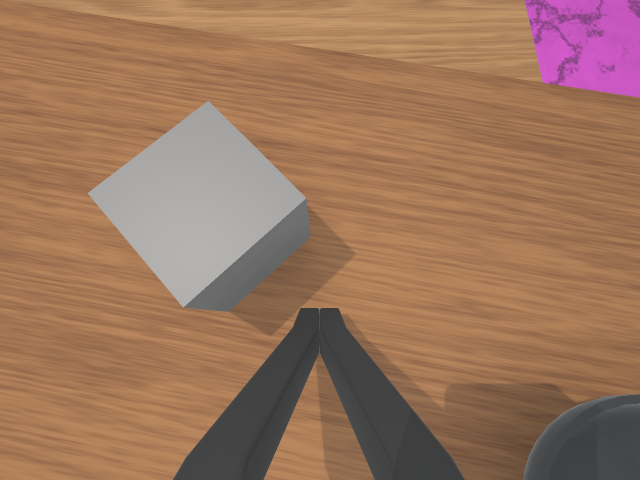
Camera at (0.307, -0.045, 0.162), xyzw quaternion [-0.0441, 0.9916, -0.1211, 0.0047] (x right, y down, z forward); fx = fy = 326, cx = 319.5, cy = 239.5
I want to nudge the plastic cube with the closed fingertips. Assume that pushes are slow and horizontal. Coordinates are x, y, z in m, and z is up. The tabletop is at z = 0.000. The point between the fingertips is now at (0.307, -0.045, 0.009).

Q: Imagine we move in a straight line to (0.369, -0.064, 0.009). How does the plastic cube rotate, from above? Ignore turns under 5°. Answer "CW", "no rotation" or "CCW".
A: CW
